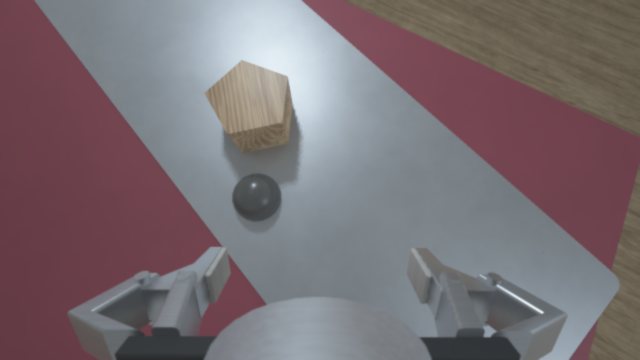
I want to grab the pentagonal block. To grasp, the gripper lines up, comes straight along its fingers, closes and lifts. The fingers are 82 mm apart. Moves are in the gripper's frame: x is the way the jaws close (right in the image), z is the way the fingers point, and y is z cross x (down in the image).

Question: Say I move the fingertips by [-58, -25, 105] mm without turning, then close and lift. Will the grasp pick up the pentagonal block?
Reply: No.
